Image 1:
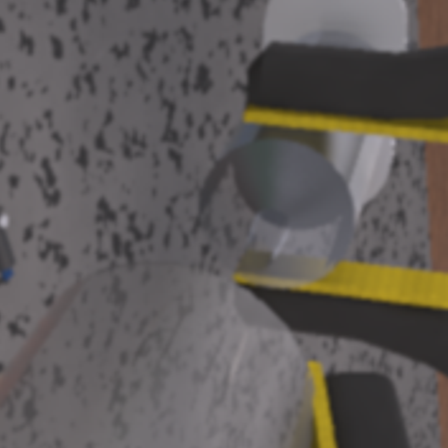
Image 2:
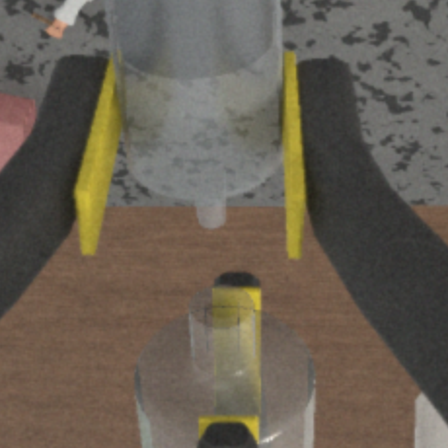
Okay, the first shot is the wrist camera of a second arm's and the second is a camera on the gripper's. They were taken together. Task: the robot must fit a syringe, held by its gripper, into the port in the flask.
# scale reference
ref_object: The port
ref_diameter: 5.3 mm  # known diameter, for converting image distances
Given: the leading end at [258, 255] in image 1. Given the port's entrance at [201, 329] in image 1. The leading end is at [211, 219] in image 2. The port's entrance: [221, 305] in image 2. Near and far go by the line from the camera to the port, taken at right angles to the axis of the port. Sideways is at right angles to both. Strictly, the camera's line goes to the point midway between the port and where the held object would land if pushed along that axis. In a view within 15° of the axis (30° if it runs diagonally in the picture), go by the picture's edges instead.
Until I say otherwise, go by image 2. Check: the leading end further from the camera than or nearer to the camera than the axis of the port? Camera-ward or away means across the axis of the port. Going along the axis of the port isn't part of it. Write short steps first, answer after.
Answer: Image 2: leading end at [211, 219], port at [221, 305]
Image 1: leading end at [258, 255], port at [201, 329]
Let g be the gap along the axis, d the offset away from image 2's camera, and s the offset to the right in image 2
s ≈ -0.8 mm
In image 2 it looks 11.7 mm out along the axis: 0.71 g + 0.71 d = 11.7
In image 1 it looks 2.4 mm across the axis (right is positive): -0.96 d + 0.29 s = 2.4
Solving: g = 19.2 mm, d = -2.7 mm
Answer: nearer

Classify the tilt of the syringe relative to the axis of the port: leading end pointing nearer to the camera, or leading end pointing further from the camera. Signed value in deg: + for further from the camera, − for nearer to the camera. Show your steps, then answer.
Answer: If it were straight, the syringe would be seen about 50° from end-on
It's seen about 50° from end-on
Its back end leans 50 - 50 = 0°
Answer: 0

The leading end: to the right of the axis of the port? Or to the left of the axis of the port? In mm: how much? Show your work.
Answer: Leading end at [211, 219], port at [221, 305]
Gap along the axis ≈ 19.4 mm
Pushed straight in, it lands at [217, 319]
Its miss has a component of 5.1 px to the left
Scale that way ≈ 6.58 px/mm
Offset = 5.1 / 6.58 = 0.8 mm
Answer: 0.8 mm left
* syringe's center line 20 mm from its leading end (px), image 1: [286, 192]
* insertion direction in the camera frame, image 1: [-0.22, 0.54, -0.81]
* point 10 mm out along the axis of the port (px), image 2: [219, 257]
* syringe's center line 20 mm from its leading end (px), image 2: [201, 98]
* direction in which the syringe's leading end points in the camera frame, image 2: [0.05, 0.83, 0.56]
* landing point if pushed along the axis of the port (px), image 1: [226, 328]

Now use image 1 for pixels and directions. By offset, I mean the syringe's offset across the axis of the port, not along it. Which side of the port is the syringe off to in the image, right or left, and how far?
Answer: Right, 2.4 mm

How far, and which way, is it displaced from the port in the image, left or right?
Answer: 2.4 mm right
